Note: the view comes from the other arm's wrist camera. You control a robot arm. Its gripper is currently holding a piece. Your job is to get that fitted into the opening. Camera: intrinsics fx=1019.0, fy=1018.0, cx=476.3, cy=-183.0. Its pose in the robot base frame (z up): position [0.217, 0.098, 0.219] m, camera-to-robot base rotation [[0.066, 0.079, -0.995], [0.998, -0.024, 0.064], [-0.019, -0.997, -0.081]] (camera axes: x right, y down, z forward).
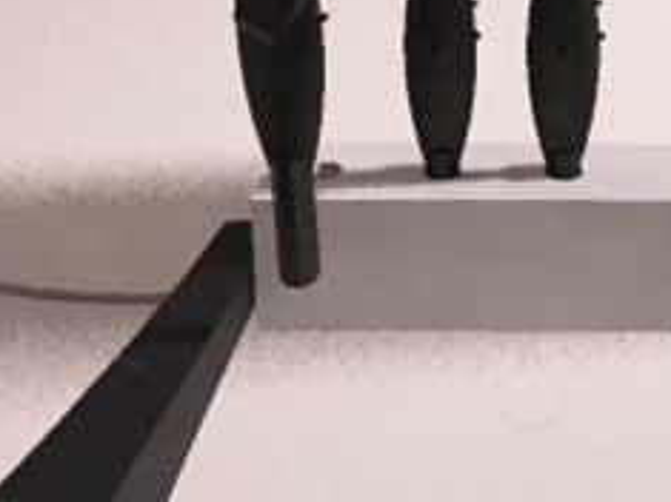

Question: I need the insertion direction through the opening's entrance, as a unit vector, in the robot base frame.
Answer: [-0.07, 0.00, -1.00]
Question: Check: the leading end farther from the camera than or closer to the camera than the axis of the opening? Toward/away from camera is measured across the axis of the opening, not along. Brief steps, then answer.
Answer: Leading end at (300, 277), opening at (322, 170)
Gap along the axis ≈ 0.2 mm
Pushed straight in, it lands at (300, 279)
Its miss has a component of 105.2 px closer to the camera
Scale that way ≈ 4.96 px/mm
Offset = 105.2 / 4.96 = 21.2 mm
Answer: Closer
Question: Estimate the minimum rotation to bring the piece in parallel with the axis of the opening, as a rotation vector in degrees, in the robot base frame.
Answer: [-2, 0, 0]
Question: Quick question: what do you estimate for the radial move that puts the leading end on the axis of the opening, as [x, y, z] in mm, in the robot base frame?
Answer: [-21.3, 0.3, 1.5]
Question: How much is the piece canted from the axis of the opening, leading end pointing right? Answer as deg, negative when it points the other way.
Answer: +2
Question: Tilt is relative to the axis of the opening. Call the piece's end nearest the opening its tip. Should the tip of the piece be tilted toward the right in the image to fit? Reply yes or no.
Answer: no
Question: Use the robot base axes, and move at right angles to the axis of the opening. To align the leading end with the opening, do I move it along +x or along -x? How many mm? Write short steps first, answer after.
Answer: Move right ≈ 2.7 mm, along [-0.11, 0.99, 0.01]
Move farther from the camera ≈ 21.2 mm, along [-0.99, -0.11, 0.07]
x: 2.7 × -0.11 + 21.2 × -0.99 = -21.3 mm
Answer: -x, 21.3 mm
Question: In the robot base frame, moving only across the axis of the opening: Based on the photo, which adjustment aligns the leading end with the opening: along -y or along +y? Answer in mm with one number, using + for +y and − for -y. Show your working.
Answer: Move right ≈ 2.7 mm, along [-0.11, 0.99, 0.01]
Move farther from the camera ≈ 21.2 mm, along [-0.99, -0.11, 0.07]
y: 2.7 × 0.99 + 21.2 × -0.11 = 0.3 mm
Answer: +0.3
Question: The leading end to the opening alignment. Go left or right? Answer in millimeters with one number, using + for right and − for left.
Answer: +2.7
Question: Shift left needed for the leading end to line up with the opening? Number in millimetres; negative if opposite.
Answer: -2.7
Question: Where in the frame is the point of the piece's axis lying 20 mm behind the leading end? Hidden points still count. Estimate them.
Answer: (283, 81)
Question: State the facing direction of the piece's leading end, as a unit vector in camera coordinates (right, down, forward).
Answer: [0.05, 0.99, 0.15]
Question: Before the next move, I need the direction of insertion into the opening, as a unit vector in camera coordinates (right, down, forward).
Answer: [0.01, 0.99, 0.15]
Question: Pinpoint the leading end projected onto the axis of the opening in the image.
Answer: (322, 168)
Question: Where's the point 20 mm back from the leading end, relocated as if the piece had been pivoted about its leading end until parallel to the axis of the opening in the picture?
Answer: (292, 81)
